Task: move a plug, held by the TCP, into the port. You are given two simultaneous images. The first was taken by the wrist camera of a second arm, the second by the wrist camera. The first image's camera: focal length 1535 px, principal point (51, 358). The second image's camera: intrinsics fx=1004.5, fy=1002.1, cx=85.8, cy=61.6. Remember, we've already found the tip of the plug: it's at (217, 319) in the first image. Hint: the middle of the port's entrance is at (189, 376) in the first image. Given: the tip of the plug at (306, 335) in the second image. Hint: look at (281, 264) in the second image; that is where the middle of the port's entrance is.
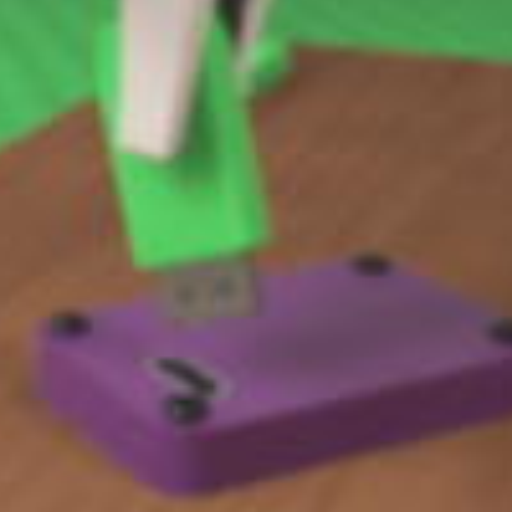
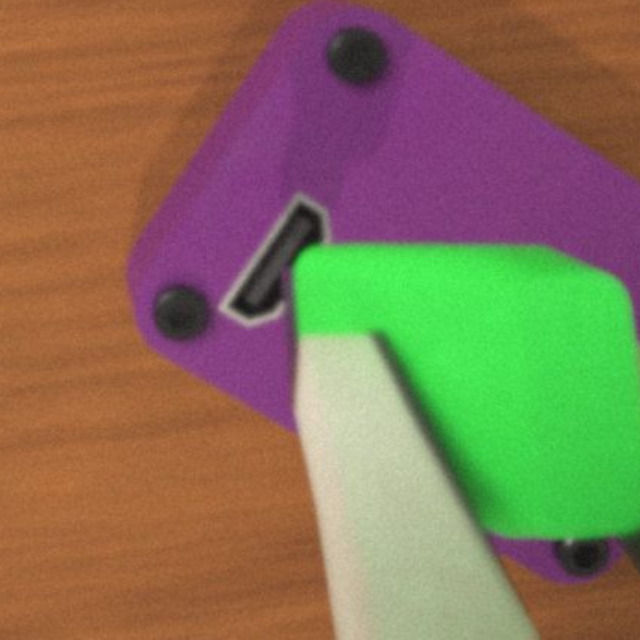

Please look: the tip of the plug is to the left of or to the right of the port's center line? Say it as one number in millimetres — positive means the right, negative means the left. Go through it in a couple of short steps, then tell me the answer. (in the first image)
Tip at (217, 319), port at (189, 376)
Gap along the axis ≈ 9.6 mm
Pushed straight in, it lands at (215, 381)
Its miss has a component of 26.4 px to the right
Scale that way ≈ 7.08 px/mm
Offset = 26.4 / 7.08 = 3.7 mm
Answer: 3.7

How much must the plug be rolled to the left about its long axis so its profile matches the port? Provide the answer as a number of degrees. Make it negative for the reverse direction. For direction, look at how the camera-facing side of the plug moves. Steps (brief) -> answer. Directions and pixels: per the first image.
Across its tip, its midline runs from (174, 325) to (263, 312)
Matched to the port, that would run from (192, 319) to (244, 319)
So it's rolled about 33° to the right
Answer: 33

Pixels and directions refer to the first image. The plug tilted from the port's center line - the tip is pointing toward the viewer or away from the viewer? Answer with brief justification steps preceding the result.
If it were straight, the plug would be seen about 68° from end-on
It's seen about 83° from end-on
Its rear end leans 83 - 68 = 15° away from the viewer, so its tip points toward the viewer
Answer: Toward

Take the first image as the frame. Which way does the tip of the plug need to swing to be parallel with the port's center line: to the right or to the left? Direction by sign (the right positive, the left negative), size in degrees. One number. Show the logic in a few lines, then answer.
Tip at (217, 319)
20 mm back along its center line: (188, 177)
If it were straight, that would be at (223, 180)
The difference has a component of 35.6 px to the left
At about 7.42 px/mm, that's 35.6 / 7.42 = 4.8 mm
Its rear end leans asin(4.8 / 20) = 14° that way, so its tip points to the right
Answer: -14

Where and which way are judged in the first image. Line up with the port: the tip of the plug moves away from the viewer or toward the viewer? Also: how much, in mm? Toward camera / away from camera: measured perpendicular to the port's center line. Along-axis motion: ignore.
1.4 mm away

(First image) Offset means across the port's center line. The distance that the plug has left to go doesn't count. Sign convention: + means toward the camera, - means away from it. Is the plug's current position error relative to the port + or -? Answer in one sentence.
The error is +.

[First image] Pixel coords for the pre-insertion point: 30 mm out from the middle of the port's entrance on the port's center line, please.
(195, 173)

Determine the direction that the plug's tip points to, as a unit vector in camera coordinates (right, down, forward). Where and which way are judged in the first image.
[0.22, 0.97, 0.12]

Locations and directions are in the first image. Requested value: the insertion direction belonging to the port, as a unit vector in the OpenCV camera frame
[0.01, 0.92, 0.40]

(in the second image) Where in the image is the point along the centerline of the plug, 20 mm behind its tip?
(402, 358)

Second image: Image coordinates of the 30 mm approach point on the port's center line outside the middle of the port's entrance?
(374, 397)

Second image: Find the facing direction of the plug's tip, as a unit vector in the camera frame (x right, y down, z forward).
[-0.19, 0.17, 0.97]

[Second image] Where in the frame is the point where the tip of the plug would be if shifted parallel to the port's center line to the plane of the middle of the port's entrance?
(282, 298)

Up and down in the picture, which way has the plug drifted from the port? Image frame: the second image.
Down

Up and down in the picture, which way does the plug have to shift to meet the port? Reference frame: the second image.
Up
